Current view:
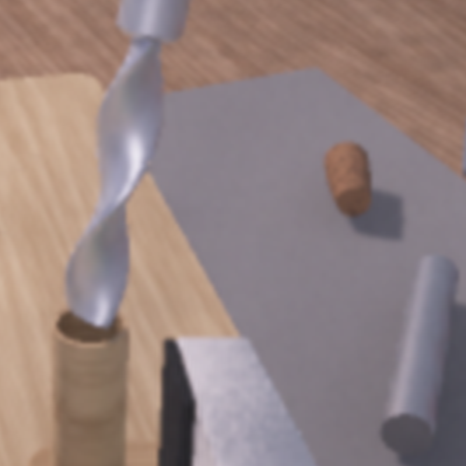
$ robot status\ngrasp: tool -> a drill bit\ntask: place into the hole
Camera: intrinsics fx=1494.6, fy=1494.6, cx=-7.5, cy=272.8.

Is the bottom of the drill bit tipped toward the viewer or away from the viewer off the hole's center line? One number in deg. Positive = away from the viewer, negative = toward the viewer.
-11

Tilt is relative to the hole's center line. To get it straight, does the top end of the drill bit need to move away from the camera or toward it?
Toward

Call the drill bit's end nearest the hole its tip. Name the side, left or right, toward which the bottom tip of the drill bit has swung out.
left

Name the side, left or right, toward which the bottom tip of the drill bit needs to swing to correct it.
right

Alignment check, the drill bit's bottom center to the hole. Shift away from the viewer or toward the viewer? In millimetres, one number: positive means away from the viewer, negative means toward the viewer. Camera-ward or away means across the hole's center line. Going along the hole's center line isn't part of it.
0

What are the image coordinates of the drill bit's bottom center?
[88, 314]

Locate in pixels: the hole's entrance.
[89, 324]

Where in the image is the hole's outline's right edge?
[123, 325]

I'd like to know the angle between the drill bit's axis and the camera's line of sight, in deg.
68

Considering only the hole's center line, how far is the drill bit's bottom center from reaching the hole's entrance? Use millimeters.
2 mm

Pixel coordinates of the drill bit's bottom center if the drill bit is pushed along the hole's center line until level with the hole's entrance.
[88, 324]

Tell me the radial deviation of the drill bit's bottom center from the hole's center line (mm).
0
